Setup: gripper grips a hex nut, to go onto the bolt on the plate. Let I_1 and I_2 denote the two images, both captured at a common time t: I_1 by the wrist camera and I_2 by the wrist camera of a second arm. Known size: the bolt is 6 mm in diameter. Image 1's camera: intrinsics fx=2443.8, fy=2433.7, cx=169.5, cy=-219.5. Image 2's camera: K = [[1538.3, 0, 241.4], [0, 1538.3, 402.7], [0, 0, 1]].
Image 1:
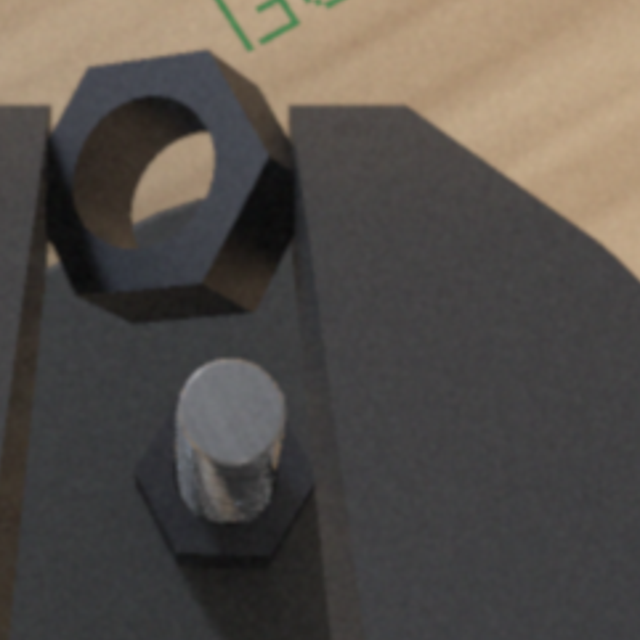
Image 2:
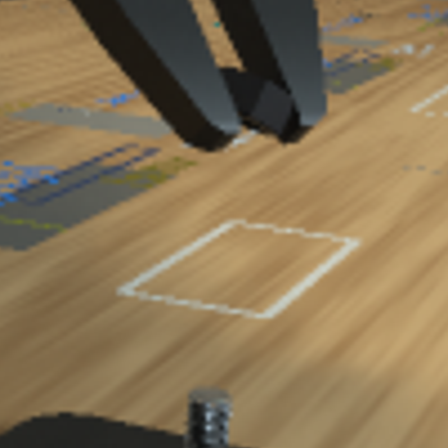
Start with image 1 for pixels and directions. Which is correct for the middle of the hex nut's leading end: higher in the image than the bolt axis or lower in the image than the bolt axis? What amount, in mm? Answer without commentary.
0 mm
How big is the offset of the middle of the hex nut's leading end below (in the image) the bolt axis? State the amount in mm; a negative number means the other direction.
0
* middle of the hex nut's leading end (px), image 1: (199, 206)
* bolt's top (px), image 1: (231, 410)
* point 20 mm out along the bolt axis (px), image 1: (241, 311)
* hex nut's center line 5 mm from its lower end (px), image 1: (143, 171)
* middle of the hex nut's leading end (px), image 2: (241, 120)
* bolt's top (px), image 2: (210, 394)
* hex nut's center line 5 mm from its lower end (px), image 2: (257, 84)
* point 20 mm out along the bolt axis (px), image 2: (219, 249)
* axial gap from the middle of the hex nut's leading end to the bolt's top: 36 mm
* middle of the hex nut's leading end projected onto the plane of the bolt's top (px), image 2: (221, 391)
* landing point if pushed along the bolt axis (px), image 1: (192, 412)
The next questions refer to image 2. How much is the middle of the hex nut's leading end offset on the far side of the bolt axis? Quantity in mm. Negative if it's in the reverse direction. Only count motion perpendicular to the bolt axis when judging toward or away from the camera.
1
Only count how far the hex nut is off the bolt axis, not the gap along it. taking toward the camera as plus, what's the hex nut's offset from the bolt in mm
-1 mm
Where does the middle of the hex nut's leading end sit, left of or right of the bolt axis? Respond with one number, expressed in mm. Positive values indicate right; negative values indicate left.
2
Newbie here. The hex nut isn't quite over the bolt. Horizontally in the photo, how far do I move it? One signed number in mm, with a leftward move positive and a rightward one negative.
+2 mm
